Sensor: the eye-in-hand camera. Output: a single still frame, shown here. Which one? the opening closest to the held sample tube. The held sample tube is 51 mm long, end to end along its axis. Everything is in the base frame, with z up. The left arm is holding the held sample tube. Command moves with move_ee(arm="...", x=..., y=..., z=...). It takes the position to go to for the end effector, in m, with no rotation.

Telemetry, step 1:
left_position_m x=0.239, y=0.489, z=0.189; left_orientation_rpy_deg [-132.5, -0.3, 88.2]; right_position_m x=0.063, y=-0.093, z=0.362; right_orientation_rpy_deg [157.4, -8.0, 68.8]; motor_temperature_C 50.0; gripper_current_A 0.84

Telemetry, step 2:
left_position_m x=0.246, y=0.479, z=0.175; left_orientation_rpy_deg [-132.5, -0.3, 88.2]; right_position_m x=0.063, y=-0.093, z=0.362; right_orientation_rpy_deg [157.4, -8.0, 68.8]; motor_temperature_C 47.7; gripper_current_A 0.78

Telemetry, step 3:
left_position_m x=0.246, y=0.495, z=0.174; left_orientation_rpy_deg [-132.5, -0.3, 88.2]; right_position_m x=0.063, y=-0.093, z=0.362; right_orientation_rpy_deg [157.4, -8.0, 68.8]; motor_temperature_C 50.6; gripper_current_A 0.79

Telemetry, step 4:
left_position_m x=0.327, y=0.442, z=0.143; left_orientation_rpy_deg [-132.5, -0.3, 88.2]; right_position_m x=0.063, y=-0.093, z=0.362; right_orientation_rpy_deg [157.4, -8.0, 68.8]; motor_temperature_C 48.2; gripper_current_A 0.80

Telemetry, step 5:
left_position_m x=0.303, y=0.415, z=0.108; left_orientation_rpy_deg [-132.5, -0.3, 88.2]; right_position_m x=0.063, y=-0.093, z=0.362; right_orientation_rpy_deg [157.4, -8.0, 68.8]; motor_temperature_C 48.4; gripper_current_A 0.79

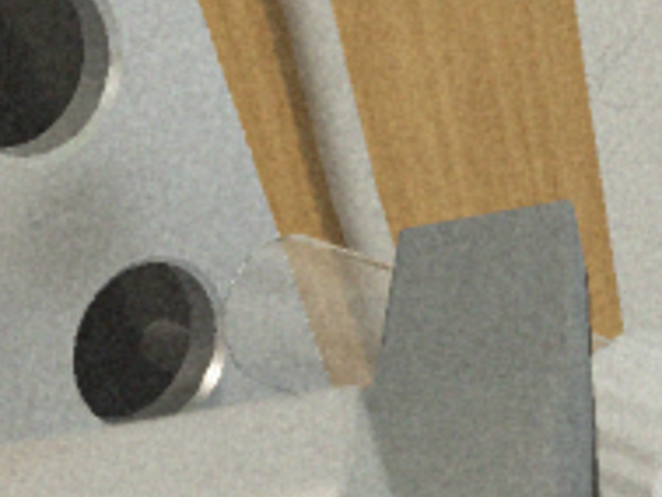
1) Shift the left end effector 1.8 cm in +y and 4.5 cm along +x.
move_ee(arm="left", x=0.348, y=0.433, z=0.108)
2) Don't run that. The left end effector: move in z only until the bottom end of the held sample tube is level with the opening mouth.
move_ee(arm="left", x=0.303, y=0.415, z=0.092)
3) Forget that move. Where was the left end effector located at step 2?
x=0.246, y=0.479, z=0.175
